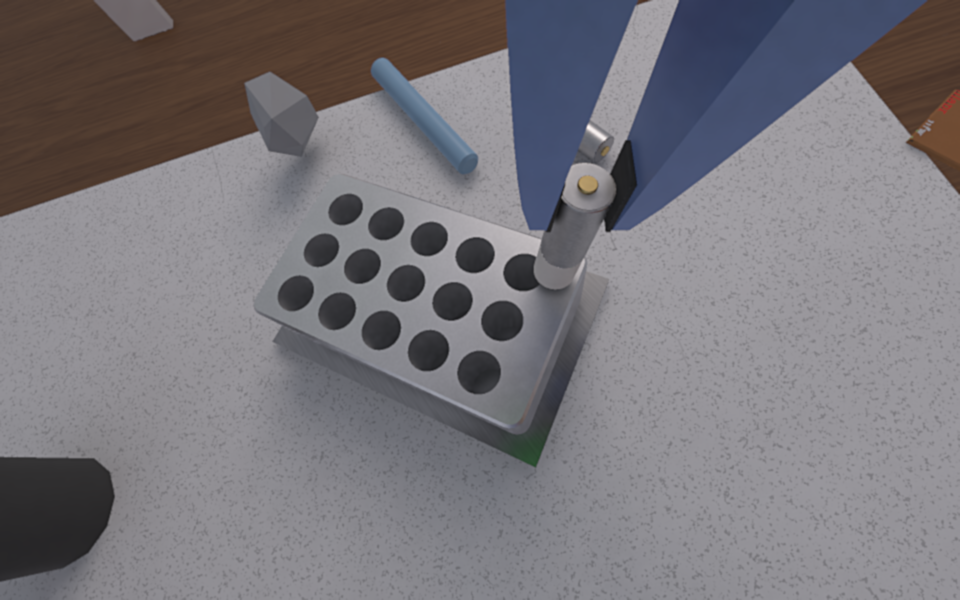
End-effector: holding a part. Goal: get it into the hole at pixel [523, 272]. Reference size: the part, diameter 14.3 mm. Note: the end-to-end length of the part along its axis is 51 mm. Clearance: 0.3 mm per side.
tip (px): (554, 270)
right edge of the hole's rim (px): (544, 270)
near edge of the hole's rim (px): (524, 291)
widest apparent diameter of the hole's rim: 42 px
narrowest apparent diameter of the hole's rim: 38 px
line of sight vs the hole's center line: 24°
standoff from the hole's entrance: 0.29 cm
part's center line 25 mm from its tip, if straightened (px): (554, 236)
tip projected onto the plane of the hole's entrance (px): (554, 273)

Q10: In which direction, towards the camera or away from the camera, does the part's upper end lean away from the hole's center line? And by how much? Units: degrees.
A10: 0°

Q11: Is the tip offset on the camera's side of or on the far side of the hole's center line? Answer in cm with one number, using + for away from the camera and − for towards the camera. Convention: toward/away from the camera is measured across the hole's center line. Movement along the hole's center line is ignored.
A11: -0.15
